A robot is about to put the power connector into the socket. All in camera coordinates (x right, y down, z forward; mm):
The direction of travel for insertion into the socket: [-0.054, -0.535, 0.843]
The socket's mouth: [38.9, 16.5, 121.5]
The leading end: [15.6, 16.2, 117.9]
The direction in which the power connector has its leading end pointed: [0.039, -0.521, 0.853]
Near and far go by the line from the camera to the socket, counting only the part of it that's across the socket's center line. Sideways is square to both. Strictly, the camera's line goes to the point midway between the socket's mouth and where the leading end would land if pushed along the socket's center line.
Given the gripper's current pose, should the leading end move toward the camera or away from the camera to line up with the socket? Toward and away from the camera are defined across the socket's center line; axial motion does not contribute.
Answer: Away

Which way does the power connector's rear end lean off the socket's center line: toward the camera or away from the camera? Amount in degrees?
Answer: Toward, 3 degrees

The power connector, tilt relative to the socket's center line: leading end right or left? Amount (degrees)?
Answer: Right, 5 degrees

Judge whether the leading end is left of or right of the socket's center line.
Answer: Left
